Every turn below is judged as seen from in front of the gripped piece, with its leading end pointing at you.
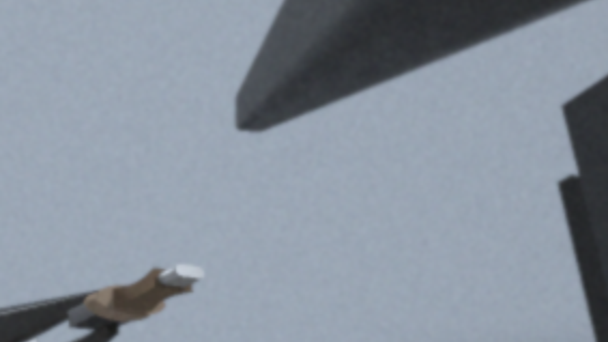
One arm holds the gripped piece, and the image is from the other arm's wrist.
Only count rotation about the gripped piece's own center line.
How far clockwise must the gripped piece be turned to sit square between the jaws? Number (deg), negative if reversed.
-20
